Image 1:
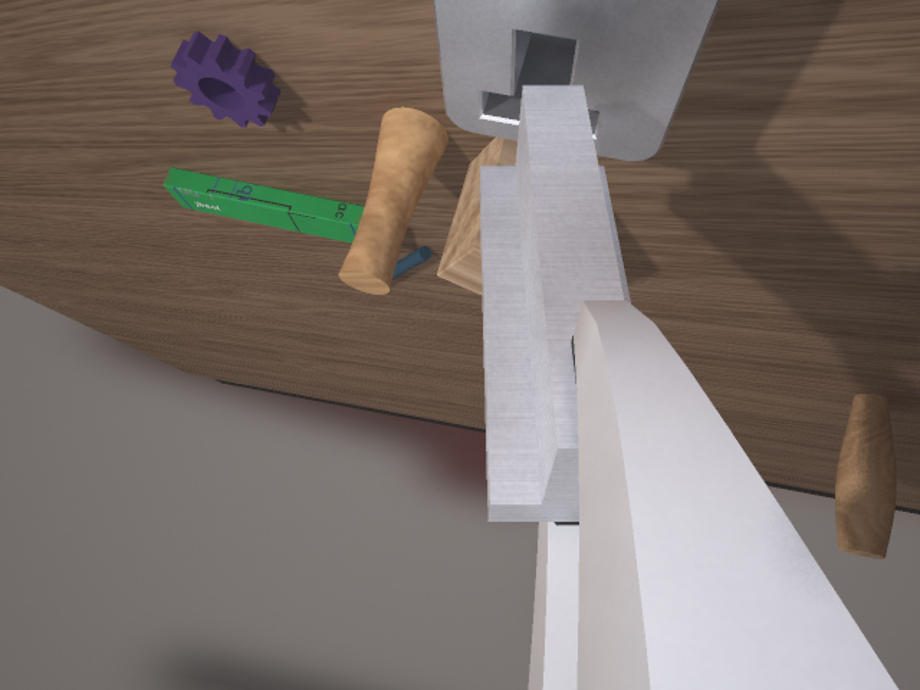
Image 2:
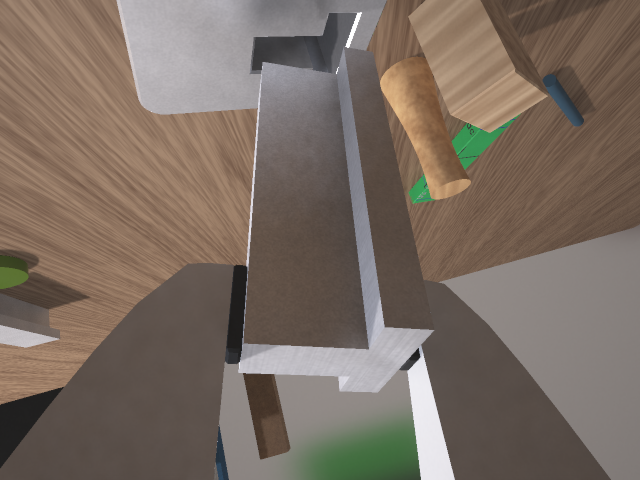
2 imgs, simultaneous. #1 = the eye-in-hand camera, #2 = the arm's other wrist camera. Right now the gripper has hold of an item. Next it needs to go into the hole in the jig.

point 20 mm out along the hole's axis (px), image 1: (520, 161)
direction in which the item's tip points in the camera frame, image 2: [-0.04, -0.79, 0.61]

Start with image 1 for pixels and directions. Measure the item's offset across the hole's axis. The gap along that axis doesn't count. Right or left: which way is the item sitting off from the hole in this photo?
right

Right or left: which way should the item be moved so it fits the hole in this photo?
left

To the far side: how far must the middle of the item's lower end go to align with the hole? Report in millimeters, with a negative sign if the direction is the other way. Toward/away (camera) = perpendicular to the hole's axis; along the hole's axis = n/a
2.6
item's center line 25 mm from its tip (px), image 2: (313, 152)

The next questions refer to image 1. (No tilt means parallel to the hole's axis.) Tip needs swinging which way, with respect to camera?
Toward the camera.

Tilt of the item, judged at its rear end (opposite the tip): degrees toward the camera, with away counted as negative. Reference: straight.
17.7°
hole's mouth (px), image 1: (541, 86)
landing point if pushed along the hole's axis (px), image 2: (296, 43)
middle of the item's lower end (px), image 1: (545, 143)
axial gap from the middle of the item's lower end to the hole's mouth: 16.2 mm
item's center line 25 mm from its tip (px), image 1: (555, 229)
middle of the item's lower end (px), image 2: (310, 90)
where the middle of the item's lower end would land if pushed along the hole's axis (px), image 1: (561, 82)
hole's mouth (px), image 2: (300, 54)
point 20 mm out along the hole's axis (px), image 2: (318, 111)
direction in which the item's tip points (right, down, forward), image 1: [0.00, -0.82, 0.57]

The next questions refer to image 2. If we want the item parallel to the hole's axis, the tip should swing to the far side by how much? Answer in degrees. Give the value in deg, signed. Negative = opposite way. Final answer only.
-20.4

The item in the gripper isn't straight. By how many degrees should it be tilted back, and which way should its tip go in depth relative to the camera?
20.4°, tip toward the camera
